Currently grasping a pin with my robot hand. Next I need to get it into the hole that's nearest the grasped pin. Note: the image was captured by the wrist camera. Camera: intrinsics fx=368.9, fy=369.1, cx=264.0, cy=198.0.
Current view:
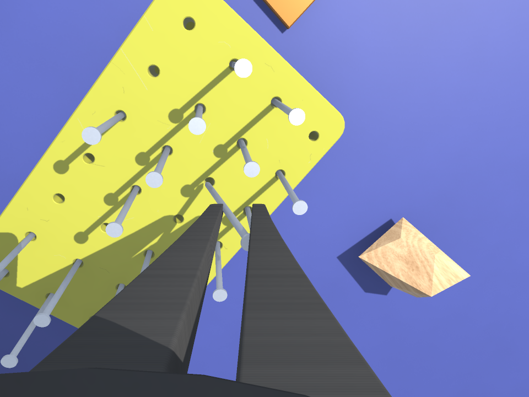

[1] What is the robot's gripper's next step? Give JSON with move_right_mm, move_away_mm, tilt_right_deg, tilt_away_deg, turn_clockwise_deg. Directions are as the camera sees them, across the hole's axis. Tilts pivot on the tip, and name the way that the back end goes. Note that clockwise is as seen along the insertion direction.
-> {"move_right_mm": 1.6, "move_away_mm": 0.8, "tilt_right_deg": -13, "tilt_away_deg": 1, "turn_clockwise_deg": 0}
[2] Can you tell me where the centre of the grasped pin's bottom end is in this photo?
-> [205, 182]
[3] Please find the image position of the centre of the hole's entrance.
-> [209, 182]
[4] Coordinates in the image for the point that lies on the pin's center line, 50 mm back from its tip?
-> [237, 224]
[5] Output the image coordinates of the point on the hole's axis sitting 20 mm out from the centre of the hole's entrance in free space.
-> [209, 197]
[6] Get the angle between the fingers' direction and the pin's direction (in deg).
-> 21 degrees
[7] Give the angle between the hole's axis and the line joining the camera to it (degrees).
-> 18 degrees
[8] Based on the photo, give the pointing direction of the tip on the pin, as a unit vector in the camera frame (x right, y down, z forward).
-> [-0.36, -0.33, 0.87]
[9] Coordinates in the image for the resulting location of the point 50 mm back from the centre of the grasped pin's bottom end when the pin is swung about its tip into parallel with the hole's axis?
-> [205, 228]
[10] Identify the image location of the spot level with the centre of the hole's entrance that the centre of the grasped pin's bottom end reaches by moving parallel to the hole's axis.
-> [206, 180]
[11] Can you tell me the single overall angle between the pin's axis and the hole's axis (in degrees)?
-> 13 degrees
